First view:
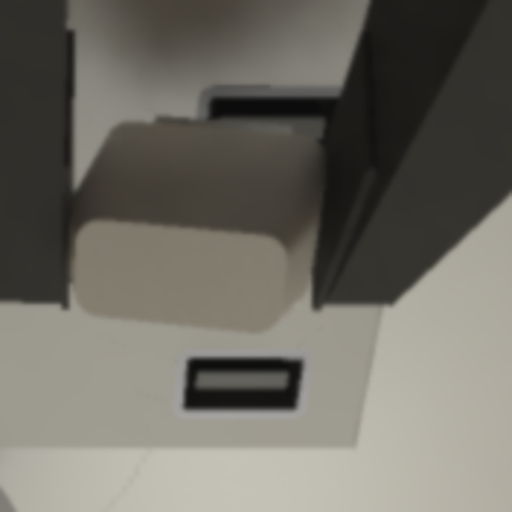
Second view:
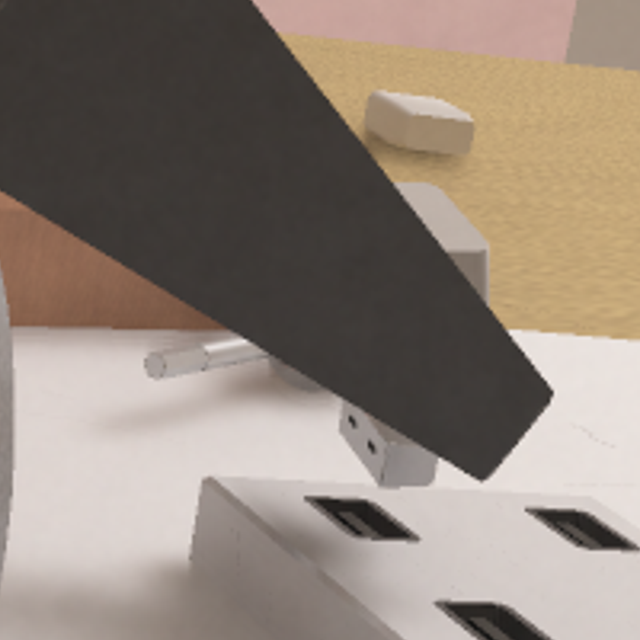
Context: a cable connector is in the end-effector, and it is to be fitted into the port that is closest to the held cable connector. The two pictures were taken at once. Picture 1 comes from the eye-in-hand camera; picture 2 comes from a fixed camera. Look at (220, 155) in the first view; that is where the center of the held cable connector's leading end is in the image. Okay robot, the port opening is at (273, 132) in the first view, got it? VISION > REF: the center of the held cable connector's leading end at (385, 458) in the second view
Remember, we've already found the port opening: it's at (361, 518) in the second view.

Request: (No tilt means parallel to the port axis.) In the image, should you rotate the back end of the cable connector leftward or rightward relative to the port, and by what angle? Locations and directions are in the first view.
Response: Rightward, 10°
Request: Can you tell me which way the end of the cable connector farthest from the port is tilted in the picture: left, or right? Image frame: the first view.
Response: Left
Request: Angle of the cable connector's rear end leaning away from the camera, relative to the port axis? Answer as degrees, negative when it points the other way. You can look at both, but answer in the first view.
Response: -10
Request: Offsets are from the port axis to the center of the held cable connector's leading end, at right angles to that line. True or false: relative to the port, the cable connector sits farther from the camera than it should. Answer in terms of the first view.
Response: False
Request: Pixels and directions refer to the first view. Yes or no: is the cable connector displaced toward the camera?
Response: Yes
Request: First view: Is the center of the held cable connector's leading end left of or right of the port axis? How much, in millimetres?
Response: 5 mm left
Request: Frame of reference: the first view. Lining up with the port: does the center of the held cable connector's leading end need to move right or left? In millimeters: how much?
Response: 5 mm right
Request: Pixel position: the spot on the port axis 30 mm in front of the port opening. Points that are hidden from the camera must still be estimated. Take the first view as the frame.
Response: (318, 297)
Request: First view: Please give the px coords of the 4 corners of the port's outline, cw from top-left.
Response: (209, 96), (345, 96), (334, 167), (202, 166)
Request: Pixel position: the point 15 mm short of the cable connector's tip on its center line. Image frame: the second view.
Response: (409, 329)
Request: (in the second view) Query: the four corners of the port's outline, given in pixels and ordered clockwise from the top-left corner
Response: (310, 498), (365, 501), (414, 539), (357, 536)
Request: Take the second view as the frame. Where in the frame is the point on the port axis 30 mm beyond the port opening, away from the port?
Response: (412, 242)
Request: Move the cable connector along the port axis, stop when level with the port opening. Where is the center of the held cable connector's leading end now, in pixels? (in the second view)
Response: (370, 535)
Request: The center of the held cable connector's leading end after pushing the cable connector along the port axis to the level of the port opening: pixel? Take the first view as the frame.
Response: (212, 115)
